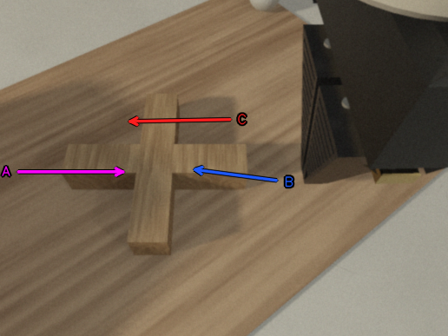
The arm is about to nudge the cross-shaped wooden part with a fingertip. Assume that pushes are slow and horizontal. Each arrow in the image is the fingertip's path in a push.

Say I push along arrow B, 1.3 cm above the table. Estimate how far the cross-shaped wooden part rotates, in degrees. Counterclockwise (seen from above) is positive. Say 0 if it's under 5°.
0
